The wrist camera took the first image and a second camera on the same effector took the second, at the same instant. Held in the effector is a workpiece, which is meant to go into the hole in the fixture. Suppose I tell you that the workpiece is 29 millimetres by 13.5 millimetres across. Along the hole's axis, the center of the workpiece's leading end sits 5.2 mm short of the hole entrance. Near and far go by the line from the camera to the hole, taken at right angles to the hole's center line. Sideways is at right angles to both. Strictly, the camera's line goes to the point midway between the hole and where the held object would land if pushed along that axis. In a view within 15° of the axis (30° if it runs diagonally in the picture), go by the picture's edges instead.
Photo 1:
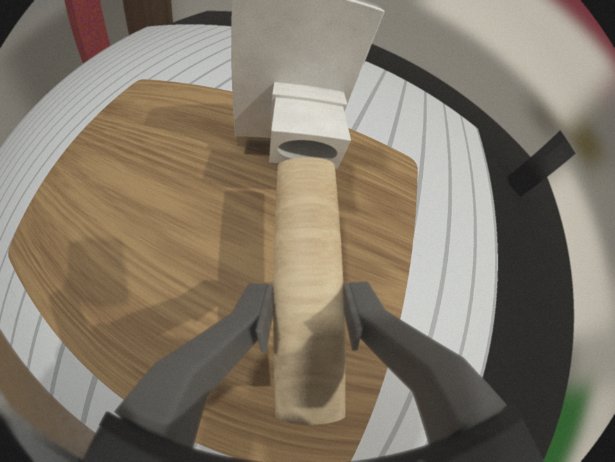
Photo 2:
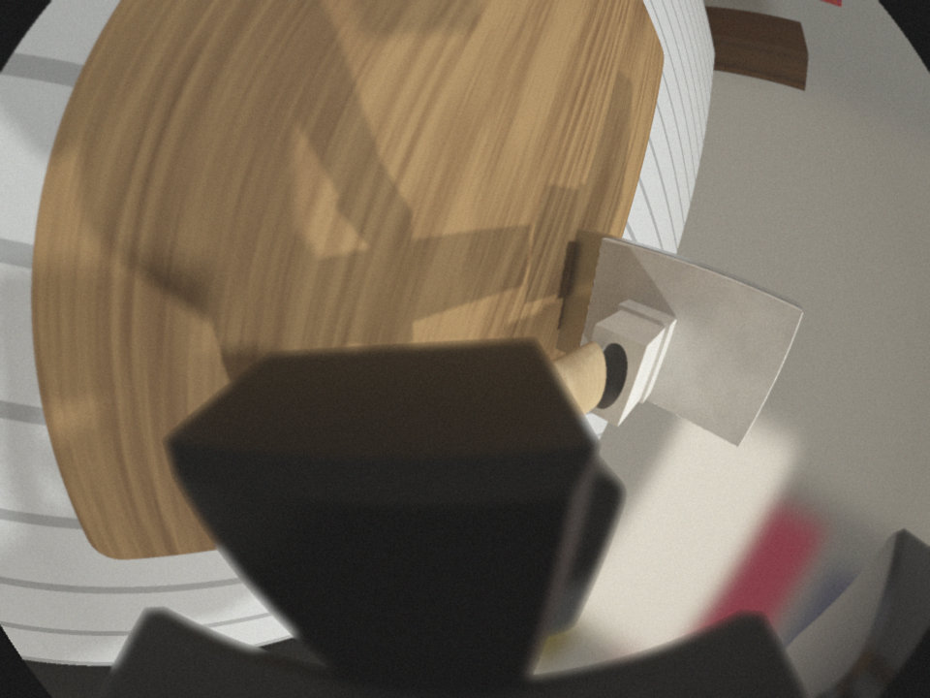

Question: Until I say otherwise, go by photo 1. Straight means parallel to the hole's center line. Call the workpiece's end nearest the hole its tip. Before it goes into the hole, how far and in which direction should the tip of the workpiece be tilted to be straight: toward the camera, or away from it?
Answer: 3.7° away from the camera
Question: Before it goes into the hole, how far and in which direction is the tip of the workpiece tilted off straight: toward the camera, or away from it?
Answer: 3.7° toward the camera
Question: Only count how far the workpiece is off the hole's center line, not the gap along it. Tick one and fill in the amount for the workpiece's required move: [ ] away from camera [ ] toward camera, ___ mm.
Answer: Toward camera, 5.4 mm
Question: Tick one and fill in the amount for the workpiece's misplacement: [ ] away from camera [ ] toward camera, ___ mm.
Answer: Away from camera, 5.4 mm
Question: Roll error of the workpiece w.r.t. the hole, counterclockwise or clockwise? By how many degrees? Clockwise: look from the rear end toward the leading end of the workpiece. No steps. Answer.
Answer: 10.9° counterclockwise
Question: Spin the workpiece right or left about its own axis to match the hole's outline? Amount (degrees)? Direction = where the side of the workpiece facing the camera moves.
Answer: 10.9° right
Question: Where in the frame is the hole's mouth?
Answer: [308, 151]
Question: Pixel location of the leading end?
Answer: [306, 165]
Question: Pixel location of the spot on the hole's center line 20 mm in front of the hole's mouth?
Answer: [309, 182]
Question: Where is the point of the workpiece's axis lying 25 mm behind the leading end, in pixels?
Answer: [306, 210]
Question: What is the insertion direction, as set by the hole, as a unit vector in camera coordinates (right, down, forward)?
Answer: [-0.03, -0.92, 0.40]
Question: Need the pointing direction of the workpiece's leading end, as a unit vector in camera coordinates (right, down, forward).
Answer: [-0.02, -0.94, 0.34]
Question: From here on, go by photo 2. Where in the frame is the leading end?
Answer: [590, 376]
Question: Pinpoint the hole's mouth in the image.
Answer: [607, 377]
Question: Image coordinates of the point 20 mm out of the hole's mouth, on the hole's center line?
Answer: [585, 397]
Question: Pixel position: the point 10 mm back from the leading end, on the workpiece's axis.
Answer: [577, 384]
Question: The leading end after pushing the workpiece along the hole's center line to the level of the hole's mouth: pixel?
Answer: [596, 371]
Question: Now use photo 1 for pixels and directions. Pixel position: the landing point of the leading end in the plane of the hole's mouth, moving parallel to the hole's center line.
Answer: [306, 158]
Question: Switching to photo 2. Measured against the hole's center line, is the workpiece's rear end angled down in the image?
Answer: No
